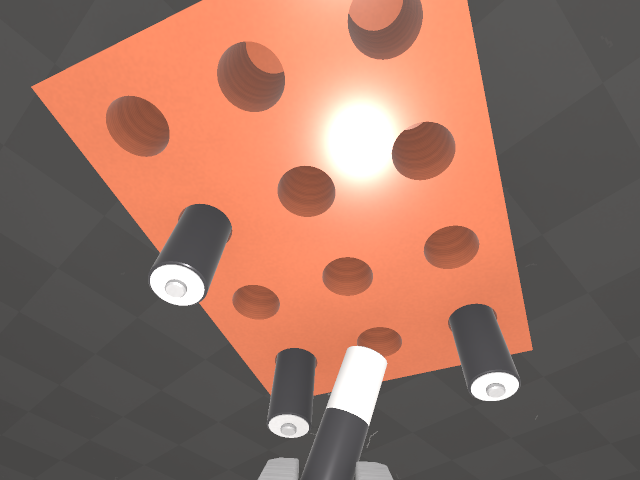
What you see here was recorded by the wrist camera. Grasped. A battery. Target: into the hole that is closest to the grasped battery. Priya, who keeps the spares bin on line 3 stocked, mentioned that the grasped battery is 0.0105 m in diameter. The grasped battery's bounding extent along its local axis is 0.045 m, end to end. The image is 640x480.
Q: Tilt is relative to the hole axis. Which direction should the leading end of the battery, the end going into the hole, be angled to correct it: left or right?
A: left

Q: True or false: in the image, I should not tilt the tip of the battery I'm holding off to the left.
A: False

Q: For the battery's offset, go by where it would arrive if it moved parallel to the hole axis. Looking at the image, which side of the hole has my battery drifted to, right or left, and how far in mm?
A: Left, 3.3 mm

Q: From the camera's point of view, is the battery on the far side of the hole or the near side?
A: The far side

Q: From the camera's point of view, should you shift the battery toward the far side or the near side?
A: The near side

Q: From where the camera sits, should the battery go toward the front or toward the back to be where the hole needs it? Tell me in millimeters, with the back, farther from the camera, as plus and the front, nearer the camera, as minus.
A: -1.2 mm

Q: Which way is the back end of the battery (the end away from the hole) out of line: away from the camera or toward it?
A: Away from the camera

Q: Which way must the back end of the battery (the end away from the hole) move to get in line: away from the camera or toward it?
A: Toward it
